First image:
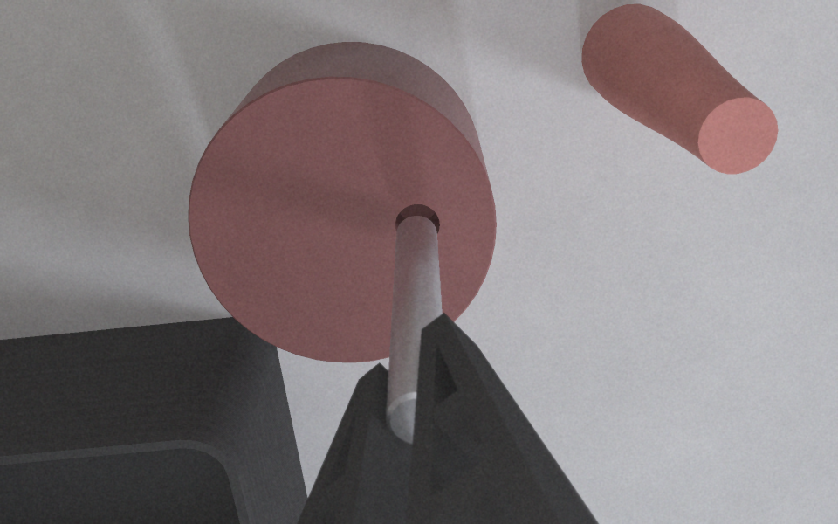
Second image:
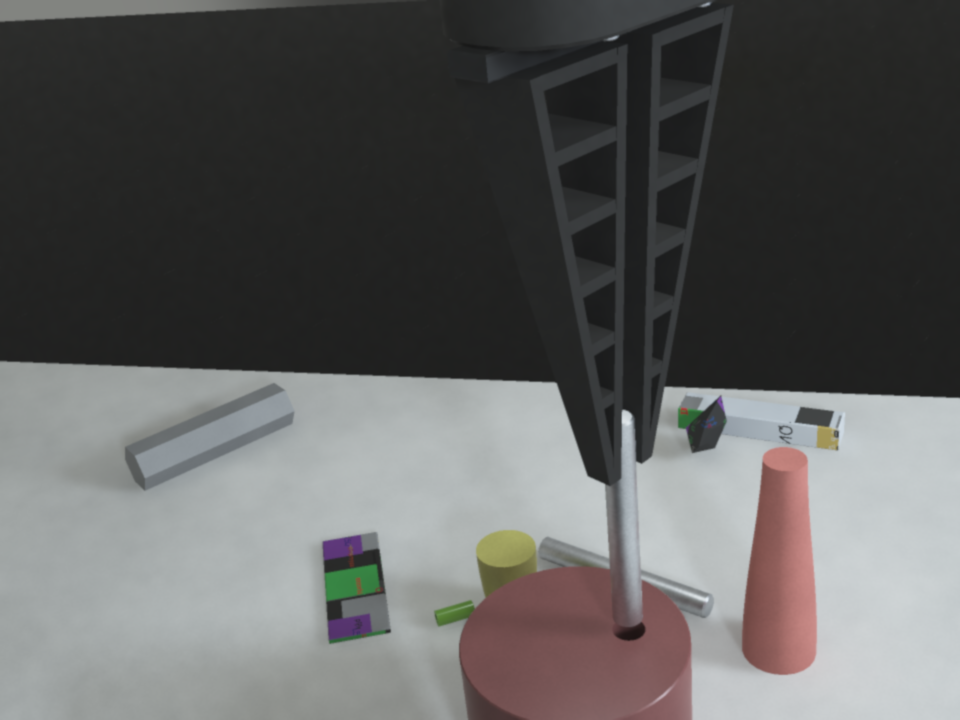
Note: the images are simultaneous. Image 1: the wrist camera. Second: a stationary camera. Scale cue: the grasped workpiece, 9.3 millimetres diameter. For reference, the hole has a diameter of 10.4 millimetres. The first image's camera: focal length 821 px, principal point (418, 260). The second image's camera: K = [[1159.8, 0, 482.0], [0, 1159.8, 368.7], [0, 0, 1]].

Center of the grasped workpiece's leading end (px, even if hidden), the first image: (416, 233)
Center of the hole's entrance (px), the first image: (417, 225)
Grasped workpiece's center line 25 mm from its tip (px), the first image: (416, 280)
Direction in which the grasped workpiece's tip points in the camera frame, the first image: [0.00, -0.41, 0.91]
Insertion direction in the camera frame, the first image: [0.00, -0.41, 0.91]
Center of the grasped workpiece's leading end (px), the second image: (627, 618)
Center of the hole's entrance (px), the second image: (628, 629)
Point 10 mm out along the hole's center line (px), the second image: (627, 604)
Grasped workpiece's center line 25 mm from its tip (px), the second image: (624, 554)
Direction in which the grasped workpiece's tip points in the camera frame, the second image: [0.10, 0.88, 0.47]
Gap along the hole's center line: 4.6 mm
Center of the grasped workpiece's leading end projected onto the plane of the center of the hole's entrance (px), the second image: (628, 629)
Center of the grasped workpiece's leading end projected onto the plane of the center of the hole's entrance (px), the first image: (416, 226)

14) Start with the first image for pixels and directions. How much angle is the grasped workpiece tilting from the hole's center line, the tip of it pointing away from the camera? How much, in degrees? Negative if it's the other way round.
0

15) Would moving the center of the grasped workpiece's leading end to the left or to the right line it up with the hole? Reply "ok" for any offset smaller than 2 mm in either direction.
ok

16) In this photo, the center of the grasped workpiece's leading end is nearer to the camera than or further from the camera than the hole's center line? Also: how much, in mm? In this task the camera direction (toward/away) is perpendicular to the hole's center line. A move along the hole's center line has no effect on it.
0.2 mm further
